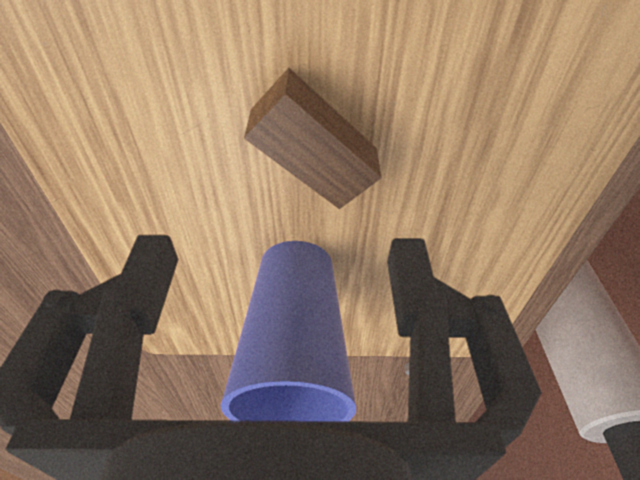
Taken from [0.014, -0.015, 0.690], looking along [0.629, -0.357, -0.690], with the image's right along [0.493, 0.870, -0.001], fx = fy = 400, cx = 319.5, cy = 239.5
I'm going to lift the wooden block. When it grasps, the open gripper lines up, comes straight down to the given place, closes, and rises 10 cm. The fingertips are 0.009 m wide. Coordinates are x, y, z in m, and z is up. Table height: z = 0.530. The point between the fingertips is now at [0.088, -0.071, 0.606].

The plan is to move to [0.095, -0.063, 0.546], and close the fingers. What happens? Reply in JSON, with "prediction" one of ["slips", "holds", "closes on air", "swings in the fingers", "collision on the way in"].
{"prediction": "holds"}

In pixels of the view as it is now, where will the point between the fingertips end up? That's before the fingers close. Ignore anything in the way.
[315, 146]

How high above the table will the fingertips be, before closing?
0.016 m

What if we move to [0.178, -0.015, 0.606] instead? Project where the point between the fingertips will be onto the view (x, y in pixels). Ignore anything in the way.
[523, 334]

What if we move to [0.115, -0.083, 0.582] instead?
[298, 255]
